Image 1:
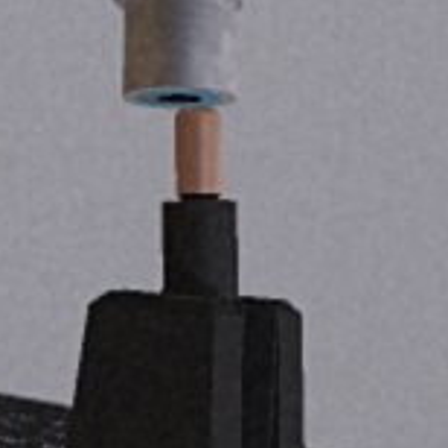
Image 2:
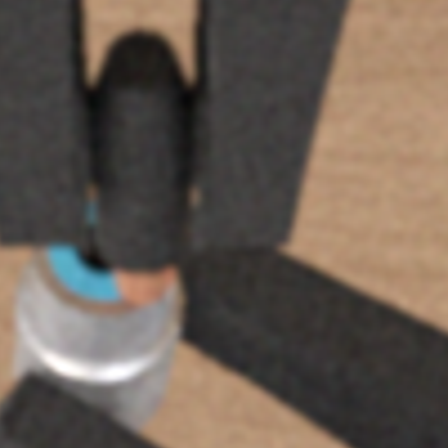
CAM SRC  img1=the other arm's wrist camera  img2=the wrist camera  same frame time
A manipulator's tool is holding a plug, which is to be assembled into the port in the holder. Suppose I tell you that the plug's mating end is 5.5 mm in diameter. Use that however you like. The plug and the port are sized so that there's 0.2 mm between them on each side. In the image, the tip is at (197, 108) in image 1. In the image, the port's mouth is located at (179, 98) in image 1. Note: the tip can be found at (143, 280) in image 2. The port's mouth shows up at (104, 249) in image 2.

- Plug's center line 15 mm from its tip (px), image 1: (199, 236)
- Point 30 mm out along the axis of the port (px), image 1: (177, 351)
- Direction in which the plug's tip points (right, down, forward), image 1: [-0.01, -0.97, 0.22]
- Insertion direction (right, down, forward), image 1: [0.01, -0.96, 0.28]
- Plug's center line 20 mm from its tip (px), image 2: (142, 186)
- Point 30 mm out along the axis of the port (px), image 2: (119, 100)
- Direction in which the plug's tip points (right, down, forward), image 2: [0.05, 0.41, 0.91]
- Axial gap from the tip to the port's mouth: 2.2 mm
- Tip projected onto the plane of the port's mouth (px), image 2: (141, 290)
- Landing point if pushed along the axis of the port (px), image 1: (197, 90)

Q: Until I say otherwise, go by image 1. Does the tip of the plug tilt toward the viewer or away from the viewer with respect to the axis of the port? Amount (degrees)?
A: Toward, 3°

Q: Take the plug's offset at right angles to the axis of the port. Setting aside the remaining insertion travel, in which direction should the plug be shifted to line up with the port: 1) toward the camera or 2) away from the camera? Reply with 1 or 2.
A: 2

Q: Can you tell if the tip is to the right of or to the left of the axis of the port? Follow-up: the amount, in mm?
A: Right, 2.2 mm

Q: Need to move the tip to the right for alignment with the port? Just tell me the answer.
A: No

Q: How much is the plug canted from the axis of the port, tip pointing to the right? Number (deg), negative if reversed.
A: -1
